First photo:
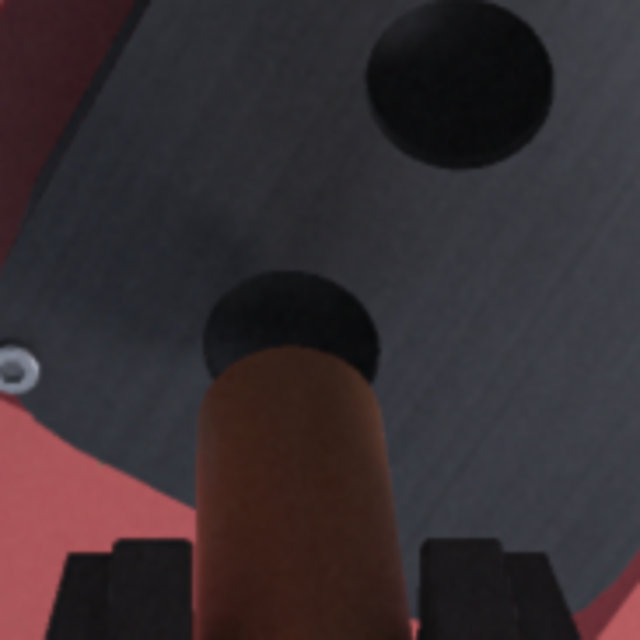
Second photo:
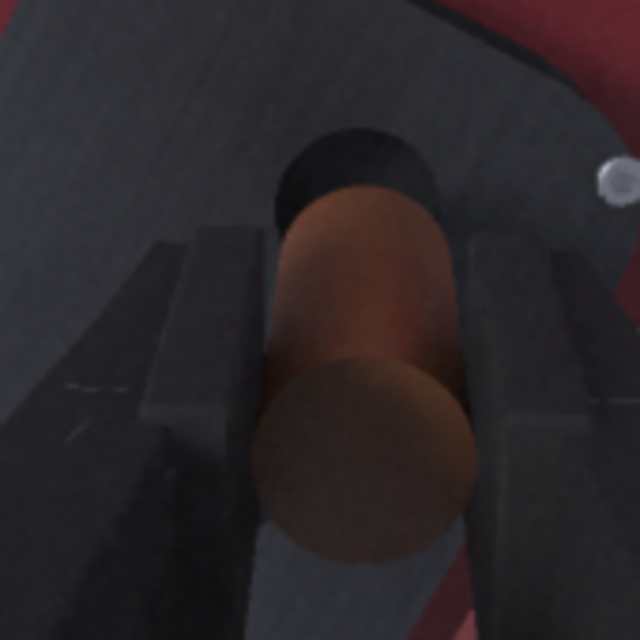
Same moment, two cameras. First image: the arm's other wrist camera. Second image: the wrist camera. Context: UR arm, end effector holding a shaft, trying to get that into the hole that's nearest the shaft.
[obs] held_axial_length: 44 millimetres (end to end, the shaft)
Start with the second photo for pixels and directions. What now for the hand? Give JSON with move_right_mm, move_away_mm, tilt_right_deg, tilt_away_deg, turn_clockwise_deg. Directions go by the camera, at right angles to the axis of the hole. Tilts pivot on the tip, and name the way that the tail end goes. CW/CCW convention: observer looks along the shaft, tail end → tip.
{"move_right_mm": 1.0, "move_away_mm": -1.4, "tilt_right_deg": 5, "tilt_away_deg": 2, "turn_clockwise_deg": 0}
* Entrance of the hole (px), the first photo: [291, 349]
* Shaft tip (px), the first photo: [289, 427]
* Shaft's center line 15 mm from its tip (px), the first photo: [297, 548]
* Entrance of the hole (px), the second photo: [357, 209]
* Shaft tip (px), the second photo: [365, 268]
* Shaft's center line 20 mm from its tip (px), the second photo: [364, 343]
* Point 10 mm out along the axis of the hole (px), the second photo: [367, 238]
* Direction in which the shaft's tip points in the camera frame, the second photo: [0.03, -0.25, 0.97]
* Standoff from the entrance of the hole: 14 mm
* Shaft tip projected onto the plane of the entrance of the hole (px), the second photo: [352, 225]
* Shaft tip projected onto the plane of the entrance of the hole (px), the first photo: [297, 333]
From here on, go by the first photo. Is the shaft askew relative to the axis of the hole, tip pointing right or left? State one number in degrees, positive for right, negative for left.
-5.3
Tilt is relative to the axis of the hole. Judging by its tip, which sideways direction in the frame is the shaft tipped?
Left
